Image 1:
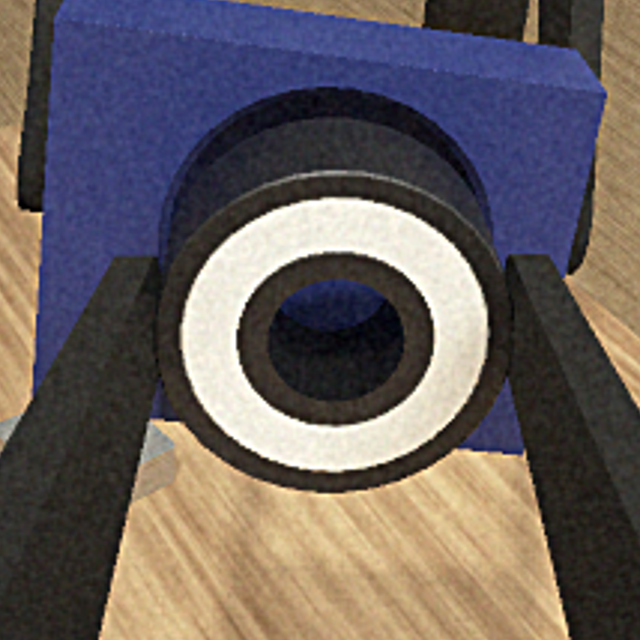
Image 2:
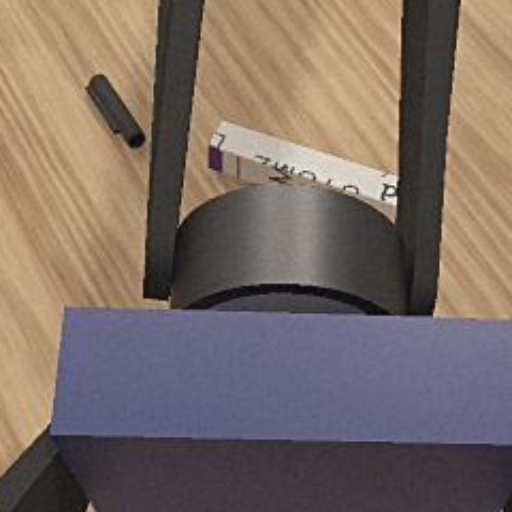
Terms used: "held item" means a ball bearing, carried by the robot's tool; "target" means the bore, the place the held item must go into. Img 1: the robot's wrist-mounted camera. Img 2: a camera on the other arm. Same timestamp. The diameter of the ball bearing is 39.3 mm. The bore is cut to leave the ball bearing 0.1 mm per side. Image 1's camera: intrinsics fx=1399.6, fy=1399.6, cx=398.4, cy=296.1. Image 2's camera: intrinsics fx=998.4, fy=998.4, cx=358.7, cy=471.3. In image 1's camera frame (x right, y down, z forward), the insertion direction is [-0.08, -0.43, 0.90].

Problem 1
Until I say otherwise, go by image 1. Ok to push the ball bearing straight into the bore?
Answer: Yes. It's lined up and straight, so slide it straight in.
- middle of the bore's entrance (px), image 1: (327, 249)
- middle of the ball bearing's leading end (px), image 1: (330, 274)
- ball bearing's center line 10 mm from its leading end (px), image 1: (333, 311)
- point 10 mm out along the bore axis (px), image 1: (330, 283)
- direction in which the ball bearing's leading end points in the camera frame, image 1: [-0.08, -0.43, 0.90]
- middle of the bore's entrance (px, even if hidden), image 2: (287, 387)
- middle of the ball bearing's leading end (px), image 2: (288, 345)
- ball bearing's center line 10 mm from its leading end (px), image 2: (289, 292)
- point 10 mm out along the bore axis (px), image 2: (289, 332)
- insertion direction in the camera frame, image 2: [0.00, 0.94, -0.35]
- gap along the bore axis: 7.7 mm
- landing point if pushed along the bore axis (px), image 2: (287, 387)
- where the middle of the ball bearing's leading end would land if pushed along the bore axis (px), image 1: (327, 248)
